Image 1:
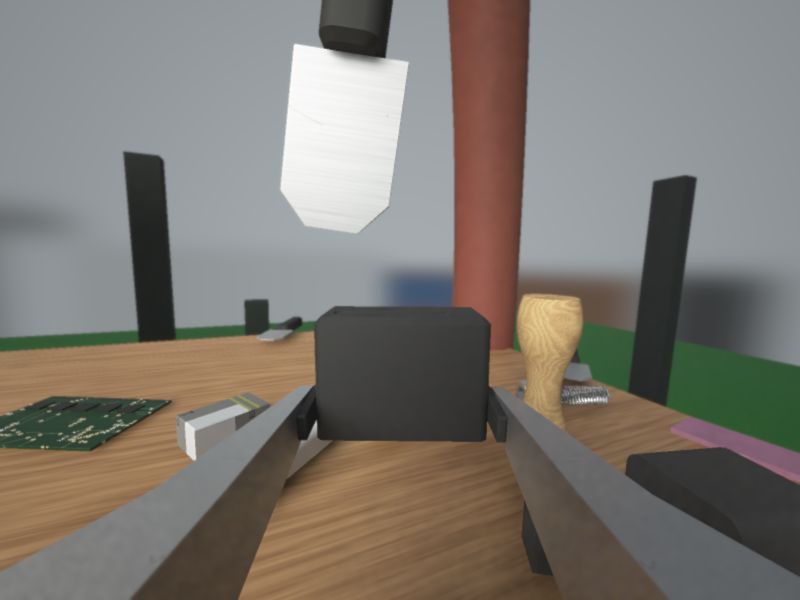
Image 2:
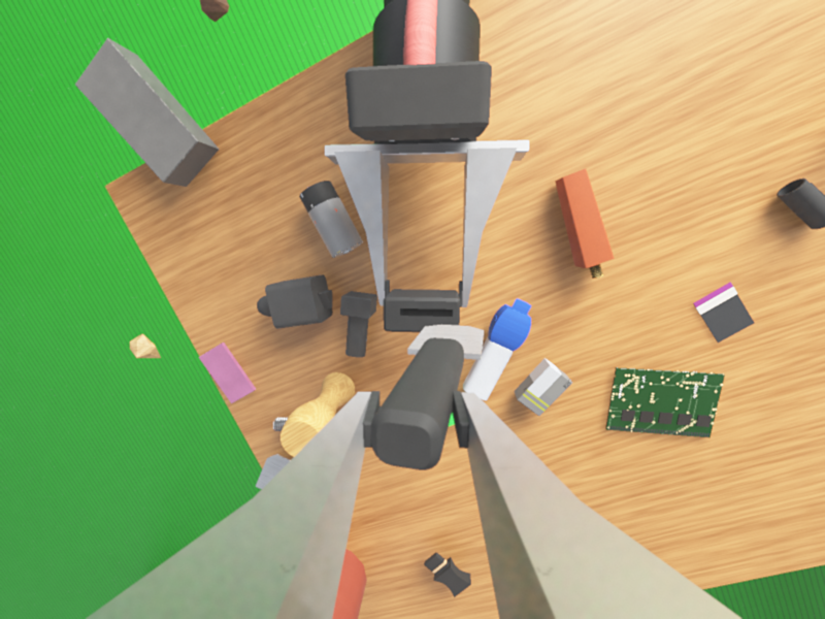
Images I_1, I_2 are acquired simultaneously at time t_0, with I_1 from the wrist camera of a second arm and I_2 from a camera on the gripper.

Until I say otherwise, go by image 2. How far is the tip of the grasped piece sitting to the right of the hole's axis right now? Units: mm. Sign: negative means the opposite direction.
16
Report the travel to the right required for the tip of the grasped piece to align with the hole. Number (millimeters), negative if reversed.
-16
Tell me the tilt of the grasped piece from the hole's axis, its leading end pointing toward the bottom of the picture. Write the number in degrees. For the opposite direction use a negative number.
0
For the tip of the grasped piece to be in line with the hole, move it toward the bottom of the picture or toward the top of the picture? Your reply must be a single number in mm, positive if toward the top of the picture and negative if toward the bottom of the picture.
2
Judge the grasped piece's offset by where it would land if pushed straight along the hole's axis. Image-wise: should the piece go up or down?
Up
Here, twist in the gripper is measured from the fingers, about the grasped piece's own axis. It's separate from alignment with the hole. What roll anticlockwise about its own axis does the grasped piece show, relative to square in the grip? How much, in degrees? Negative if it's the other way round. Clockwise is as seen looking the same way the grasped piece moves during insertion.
0
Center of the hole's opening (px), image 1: x=391, y=312
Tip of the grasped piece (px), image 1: x=331, y=229
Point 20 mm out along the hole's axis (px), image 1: x=391, y=235
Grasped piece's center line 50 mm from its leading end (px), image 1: x=356, y=19
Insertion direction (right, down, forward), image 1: [0.00, 0.99, 0.13]
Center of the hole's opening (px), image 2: x=426, y=312
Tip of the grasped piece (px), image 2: x=455, y=326
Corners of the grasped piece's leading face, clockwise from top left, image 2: x=442, y=324, x=469, y=326, x=469, y=328, x=441, y=326
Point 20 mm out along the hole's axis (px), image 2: x=424, y=321
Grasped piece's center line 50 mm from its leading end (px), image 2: x=440, y=361
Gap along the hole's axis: 21 mm
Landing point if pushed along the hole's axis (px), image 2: x=454, y=316
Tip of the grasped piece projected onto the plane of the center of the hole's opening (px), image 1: x=333, y=310
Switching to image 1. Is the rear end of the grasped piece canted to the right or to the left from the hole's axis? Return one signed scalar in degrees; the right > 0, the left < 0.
8
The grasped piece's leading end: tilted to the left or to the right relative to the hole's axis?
Left
